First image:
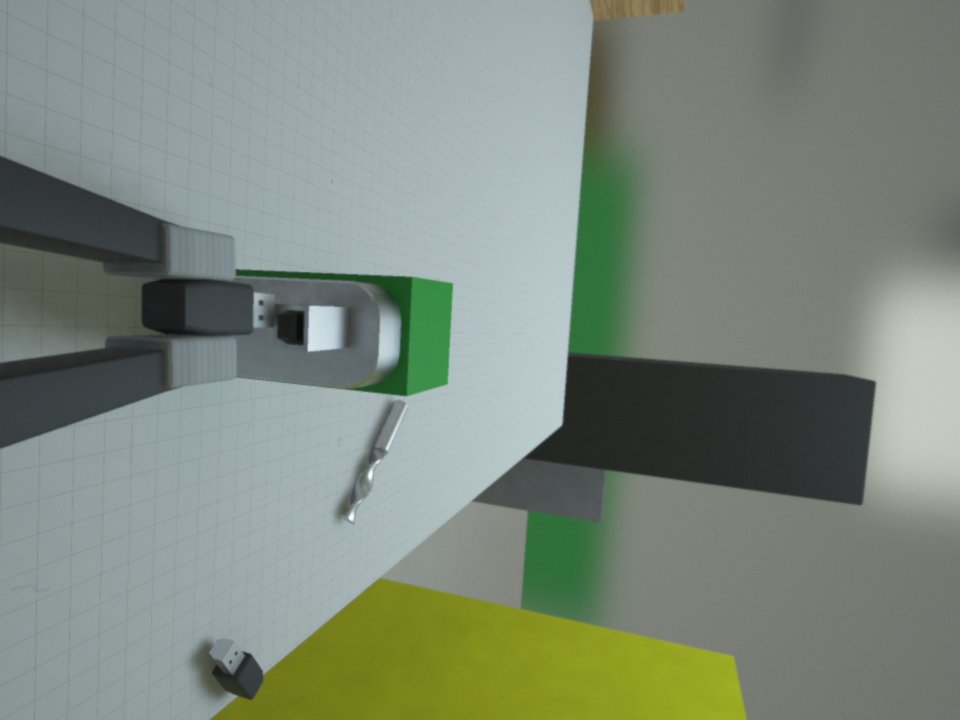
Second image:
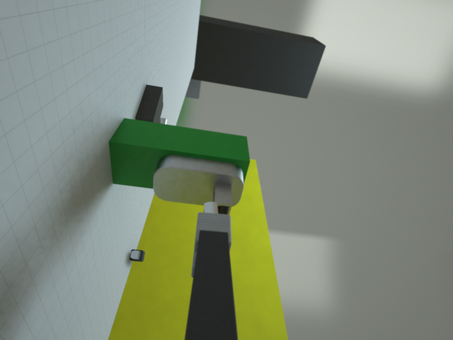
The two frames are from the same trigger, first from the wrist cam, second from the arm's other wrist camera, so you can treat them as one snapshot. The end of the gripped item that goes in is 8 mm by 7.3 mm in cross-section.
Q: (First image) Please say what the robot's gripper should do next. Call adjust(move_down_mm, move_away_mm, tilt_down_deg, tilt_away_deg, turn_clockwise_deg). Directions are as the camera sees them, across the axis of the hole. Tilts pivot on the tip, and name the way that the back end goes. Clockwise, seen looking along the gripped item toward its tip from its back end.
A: adjust(4.0, -7.2, 1, 5, 2)
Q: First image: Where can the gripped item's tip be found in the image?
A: (261, 310)
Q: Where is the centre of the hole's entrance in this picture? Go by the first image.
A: (290, 327)
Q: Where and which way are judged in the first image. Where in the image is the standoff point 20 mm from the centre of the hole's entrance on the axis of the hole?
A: (231, 328)
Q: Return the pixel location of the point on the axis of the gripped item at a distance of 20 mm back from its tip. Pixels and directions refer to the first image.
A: (205, 307)
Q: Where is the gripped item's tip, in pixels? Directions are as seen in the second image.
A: (209, 206)
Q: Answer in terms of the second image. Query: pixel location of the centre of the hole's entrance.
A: (221, 210)
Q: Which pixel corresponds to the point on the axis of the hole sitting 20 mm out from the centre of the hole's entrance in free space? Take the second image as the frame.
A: (221, 237)
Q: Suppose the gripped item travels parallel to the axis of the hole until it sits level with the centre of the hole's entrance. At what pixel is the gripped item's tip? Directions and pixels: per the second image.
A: (210, 204)
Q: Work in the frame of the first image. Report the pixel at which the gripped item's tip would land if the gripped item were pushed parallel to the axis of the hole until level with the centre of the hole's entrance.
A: (265, 310)
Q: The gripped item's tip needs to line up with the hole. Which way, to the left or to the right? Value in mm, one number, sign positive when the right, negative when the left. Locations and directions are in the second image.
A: 7.0
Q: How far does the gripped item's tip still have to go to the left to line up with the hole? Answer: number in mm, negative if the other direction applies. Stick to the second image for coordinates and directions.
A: -7.0
